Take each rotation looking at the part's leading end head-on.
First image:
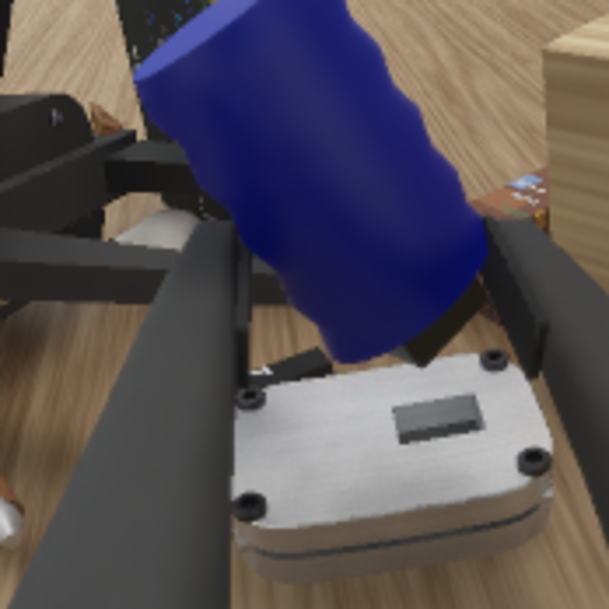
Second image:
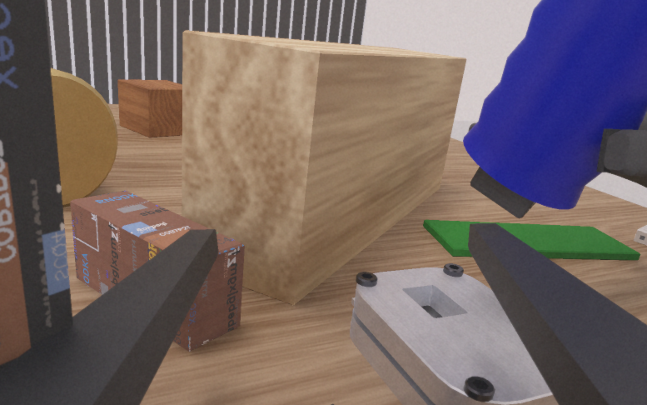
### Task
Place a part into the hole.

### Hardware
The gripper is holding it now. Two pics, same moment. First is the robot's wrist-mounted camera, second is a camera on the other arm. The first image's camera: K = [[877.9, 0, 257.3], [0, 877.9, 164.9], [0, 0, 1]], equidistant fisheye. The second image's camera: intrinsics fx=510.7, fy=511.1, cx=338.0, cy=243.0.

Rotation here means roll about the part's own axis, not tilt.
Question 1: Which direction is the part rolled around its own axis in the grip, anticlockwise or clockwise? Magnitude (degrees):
clockwise, 30 degrees

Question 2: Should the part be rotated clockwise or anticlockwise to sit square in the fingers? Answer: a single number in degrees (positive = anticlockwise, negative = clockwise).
30
